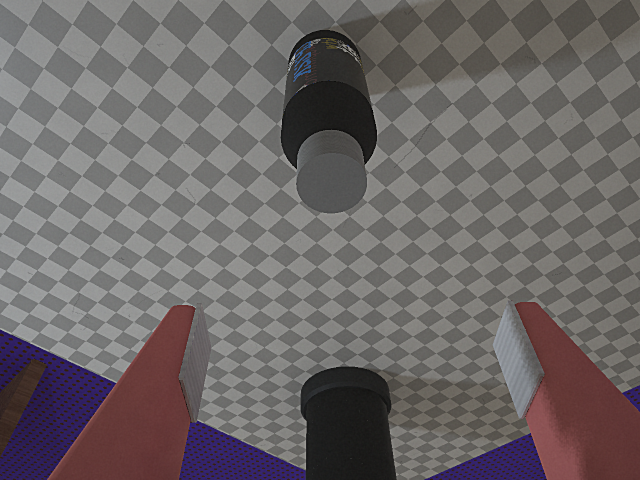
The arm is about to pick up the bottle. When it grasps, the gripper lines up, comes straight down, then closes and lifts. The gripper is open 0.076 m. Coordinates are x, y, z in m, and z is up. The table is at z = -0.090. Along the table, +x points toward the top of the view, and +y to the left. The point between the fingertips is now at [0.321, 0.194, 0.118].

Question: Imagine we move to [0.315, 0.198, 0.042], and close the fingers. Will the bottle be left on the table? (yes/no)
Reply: yes

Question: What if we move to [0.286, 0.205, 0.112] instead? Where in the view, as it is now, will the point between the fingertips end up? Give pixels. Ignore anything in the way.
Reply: [314, 383]

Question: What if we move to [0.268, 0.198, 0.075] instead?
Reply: [329, 332]

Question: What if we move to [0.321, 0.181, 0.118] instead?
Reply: [402, 323]
